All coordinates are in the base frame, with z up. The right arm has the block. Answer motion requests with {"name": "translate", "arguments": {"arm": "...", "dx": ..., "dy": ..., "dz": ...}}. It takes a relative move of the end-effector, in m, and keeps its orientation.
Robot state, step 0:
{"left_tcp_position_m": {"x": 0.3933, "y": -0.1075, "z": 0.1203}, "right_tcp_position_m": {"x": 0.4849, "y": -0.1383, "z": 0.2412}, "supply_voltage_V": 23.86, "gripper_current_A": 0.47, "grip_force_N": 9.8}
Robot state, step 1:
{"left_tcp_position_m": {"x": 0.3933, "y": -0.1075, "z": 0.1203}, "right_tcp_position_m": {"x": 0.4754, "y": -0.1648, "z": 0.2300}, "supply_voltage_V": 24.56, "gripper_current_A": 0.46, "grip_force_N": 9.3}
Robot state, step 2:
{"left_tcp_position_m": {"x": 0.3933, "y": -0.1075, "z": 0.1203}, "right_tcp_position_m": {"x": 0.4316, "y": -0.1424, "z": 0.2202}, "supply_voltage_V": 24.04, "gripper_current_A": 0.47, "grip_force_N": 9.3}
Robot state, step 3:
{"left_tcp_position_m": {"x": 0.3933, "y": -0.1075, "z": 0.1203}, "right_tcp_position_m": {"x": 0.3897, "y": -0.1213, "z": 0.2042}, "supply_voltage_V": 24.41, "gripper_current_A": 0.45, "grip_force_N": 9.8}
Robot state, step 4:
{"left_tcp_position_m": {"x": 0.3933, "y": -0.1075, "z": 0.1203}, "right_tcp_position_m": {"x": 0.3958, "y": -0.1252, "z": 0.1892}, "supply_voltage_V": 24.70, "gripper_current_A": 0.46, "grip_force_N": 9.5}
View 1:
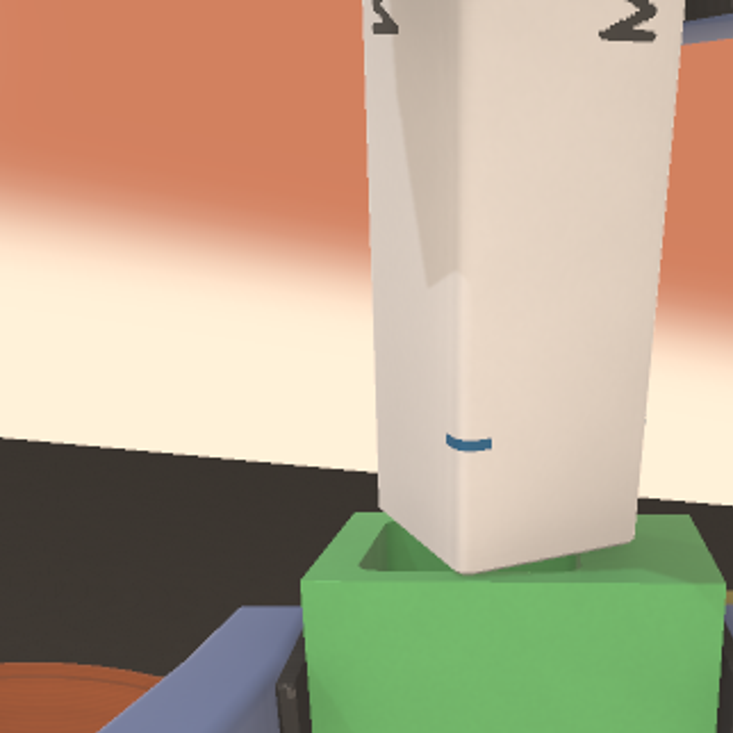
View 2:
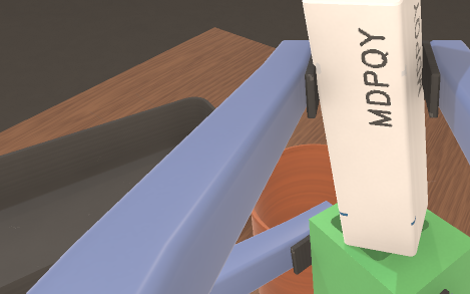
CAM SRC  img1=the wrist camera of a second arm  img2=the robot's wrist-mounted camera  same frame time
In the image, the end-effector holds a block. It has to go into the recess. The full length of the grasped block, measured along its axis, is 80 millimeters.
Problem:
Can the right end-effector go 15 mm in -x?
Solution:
{"name": "translate", "arguments": {"arm": "right", "dx": -0.0150, "dy": 0.0000, "dz": 0.0000}}
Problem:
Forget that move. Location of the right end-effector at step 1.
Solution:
{"x": 0.4754, "y": -0.1648, "z": 0.2300}
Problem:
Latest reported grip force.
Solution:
9.5 N
